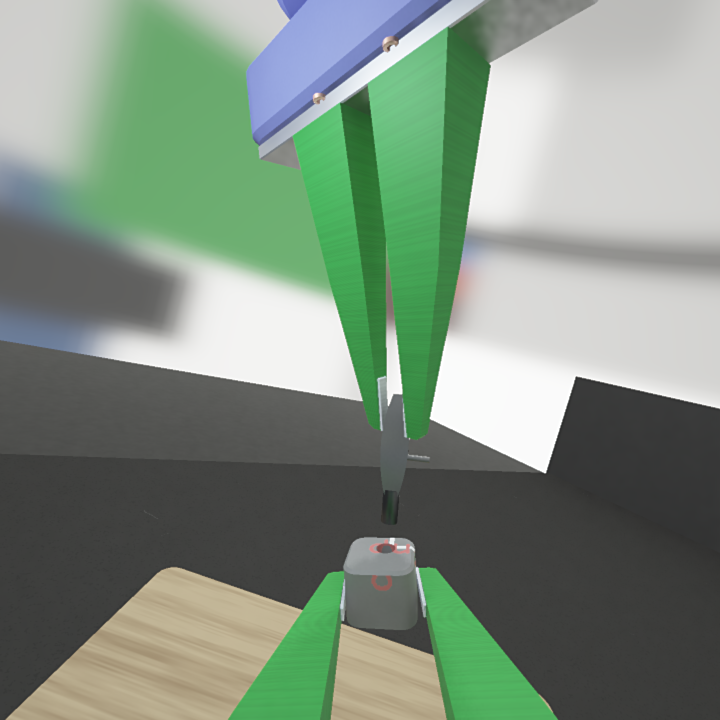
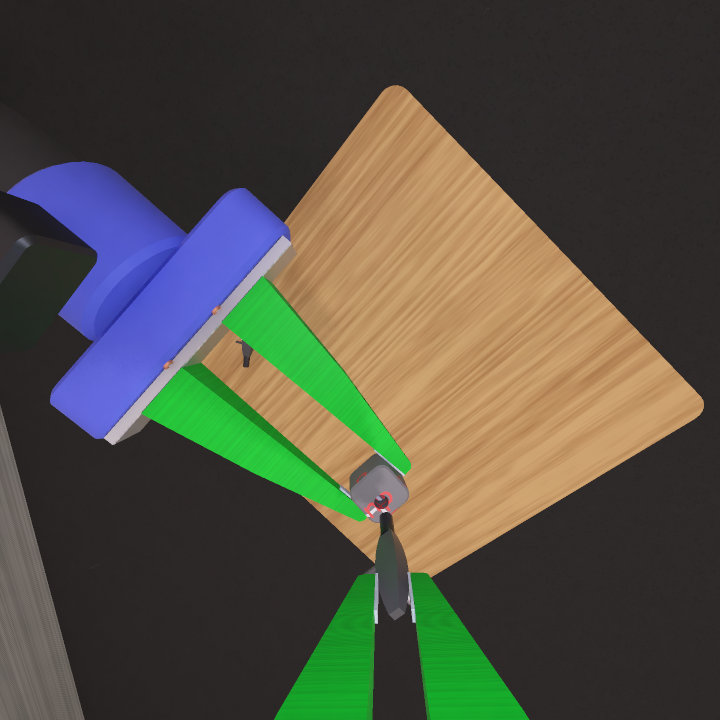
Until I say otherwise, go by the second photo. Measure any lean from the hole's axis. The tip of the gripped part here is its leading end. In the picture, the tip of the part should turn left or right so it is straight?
left

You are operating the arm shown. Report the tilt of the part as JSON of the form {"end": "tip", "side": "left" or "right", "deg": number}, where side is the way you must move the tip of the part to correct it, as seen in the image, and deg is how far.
{"end": "tip", "side": "left", "deg": 4}

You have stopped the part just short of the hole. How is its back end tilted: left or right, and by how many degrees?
Left, 4°

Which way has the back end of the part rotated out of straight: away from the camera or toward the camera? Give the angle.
Away from the camera, 9°

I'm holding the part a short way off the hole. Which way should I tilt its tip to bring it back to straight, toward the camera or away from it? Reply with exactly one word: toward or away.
away

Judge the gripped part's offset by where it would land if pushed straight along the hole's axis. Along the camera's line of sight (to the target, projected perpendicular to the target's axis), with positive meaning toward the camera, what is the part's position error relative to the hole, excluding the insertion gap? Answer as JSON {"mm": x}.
{"mm": -3.9}
